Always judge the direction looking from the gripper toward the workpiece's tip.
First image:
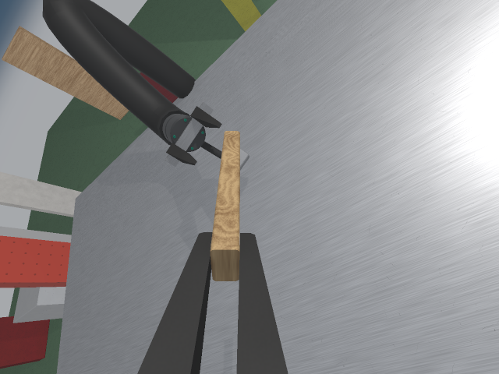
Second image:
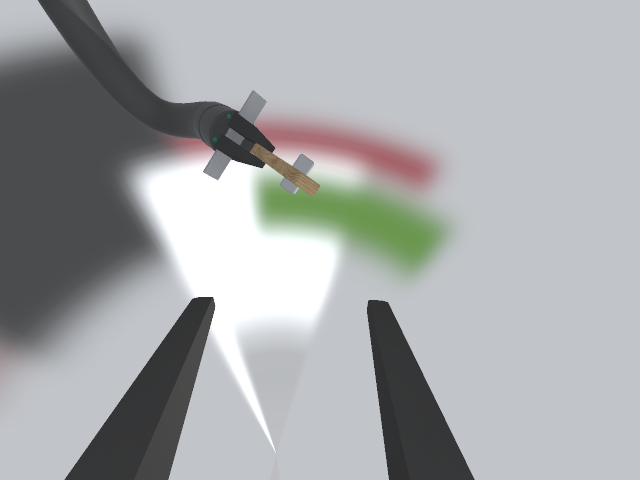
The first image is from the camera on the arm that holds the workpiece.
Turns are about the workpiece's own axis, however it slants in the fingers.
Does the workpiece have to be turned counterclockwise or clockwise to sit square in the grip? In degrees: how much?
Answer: 0°
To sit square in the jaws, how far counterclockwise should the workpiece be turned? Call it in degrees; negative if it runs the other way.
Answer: 0
